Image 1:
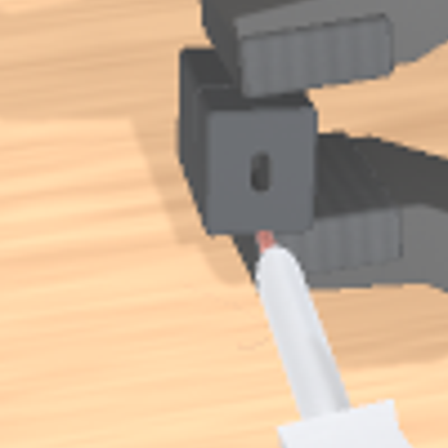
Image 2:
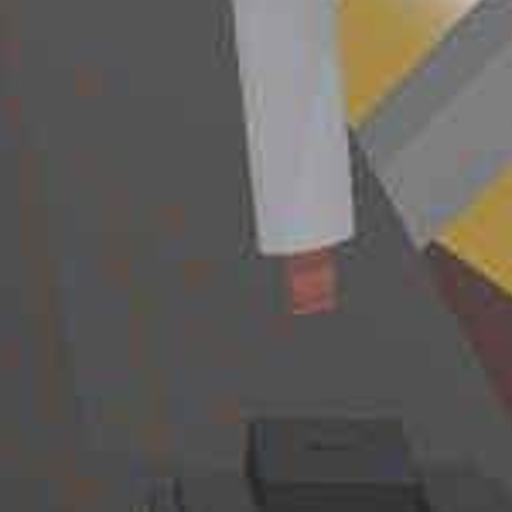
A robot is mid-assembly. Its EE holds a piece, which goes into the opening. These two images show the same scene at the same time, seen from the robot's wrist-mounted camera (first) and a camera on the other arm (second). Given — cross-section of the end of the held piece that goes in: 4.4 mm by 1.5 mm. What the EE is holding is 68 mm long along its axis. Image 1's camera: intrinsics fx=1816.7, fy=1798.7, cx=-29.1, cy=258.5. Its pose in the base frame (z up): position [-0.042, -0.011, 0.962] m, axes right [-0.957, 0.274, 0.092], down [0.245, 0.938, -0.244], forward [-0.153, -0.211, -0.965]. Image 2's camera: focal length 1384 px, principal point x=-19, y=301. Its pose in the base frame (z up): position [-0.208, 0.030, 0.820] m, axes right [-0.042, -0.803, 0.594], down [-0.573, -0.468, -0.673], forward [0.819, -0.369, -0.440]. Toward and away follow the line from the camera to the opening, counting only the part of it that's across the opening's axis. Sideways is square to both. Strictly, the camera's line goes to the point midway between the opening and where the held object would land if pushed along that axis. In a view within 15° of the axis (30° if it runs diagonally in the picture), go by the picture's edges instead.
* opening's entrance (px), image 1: x=261, y=174
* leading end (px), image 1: x=267, y=245
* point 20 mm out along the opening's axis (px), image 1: x=296, y=247
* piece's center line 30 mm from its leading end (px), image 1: x=329, y=422
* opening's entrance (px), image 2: x=331, y=446
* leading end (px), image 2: x=313, y=308
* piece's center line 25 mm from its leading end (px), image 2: x=289, y=54
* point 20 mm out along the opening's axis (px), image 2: x=347, y=256
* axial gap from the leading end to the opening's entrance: 14 mm
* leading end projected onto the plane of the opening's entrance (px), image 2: x=303, y=436
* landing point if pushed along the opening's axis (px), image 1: x=244, y=194
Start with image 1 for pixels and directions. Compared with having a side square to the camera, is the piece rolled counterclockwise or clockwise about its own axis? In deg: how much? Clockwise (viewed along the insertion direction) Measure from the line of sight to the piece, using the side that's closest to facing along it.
Hard to tell from this view: somewhere between 12° clockwise and 18° counterclockwise. A closer look or another angle would help.
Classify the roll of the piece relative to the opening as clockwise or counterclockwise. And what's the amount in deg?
counterclockwise, 14°
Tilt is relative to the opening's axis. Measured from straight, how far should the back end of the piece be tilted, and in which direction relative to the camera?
8°, toward the camera
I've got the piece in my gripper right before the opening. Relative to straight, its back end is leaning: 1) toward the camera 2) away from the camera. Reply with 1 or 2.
2
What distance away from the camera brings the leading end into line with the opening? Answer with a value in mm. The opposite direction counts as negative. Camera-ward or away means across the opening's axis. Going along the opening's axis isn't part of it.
-2
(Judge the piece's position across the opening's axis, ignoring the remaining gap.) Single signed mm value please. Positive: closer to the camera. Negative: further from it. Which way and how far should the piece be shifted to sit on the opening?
2
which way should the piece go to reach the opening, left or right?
right
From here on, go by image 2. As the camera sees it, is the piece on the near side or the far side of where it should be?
the far side
